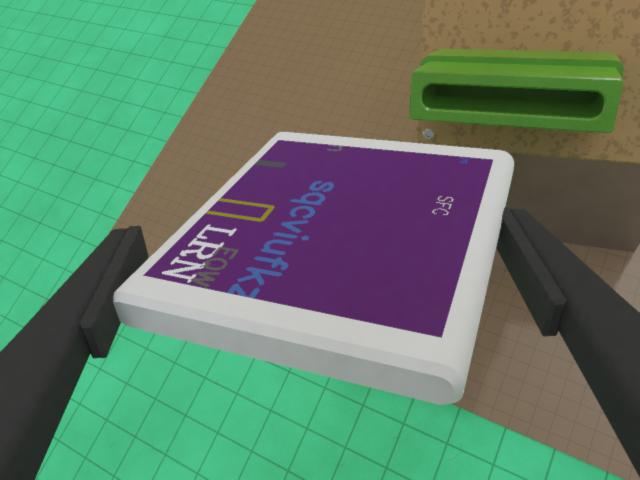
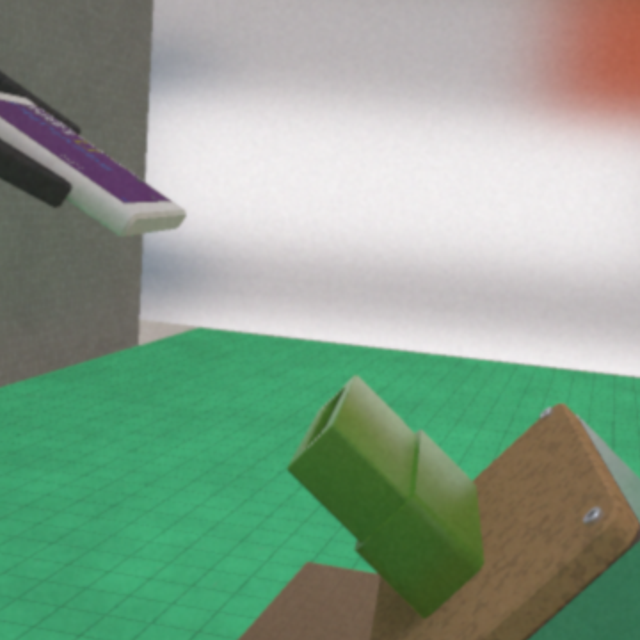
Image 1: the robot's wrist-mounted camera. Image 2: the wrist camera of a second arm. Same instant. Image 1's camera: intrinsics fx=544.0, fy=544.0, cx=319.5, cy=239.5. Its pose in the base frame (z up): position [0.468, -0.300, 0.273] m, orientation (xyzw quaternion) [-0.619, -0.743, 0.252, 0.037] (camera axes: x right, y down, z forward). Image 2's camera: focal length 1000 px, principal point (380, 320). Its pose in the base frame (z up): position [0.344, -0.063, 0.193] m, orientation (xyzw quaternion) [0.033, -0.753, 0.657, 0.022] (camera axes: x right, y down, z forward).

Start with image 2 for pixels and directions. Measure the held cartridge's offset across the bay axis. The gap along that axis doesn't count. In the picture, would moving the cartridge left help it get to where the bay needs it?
Yes

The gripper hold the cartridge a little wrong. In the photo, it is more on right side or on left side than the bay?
Right side

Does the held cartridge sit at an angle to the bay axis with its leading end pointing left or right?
Right

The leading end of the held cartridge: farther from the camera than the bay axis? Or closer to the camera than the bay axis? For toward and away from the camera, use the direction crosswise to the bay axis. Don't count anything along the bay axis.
Farther

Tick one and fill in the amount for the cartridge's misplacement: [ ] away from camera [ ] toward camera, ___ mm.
Away from camera, 18.3 mm

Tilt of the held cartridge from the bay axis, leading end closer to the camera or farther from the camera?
Closer

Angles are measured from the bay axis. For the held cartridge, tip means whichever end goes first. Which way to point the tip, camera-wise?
Away from the camera.

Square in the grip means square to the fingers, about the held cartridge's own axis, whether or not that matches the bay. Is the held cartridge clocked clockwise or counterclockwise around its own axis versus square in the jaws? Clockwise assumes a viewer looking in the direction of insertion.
Counterclockwise

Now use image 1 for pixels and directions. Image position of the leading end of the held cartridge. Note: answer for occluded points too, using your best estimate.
(385, 153)

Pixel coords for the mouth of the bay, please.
(507, 100)

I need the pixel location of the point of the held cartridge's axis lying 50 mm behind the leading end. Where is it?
(286, 312)

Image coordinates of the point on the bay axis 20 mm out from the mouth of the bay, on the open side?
(501, 115)

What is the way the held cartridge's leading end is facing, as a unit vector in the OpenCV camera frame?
[0.37, -0.56, 0.74]

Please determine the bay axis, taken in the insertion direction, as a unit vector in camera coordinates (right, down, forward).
[0.37, -0.40, 0.84]

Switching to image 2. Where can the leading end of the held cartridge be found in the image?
(159, 224)

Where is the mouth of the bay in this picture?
(324, 416)

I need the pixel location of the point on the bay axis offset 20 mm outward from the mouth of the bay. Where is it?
(267, 359)

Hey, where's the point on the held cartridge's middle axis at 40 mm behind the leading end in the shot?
(33, 137)

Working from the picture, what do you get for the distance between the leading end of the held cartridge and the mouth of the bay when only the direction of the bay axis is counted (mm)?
65.4 mm

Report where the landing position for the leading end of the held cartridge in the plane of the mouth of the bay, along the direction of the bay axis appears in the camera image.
(333, 399)

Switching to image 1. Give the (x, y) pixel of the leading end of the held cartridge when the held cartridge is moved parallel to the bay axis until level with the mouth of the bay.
(443, 96)
